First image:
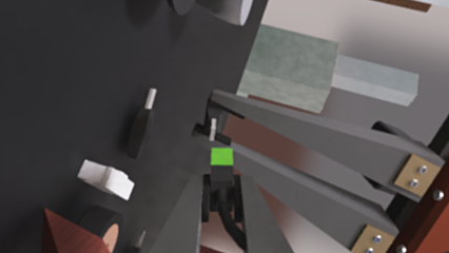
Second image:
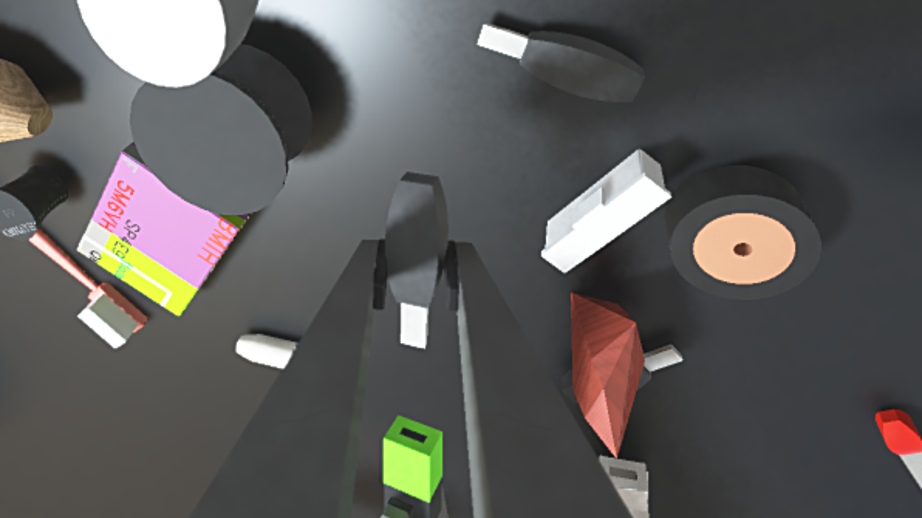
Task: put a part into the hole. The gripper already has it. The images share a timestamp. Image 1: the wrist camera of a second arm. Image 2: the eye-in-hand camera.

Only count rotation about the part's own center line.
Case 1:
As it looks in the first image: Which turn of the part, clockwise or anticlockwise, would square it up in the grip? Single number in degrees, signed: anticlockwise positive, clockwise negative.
-17
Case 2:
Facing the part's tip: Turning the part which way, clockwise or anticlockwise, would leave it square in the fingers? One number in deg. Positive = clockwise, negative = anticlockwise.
17
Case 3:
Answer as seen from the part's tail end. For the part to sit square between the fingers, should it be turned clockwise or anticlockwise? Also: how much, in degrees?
anticlockwise, 17°
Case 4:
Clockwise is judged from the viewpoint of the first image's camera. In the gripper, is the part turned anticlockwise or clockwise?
anticlockwise
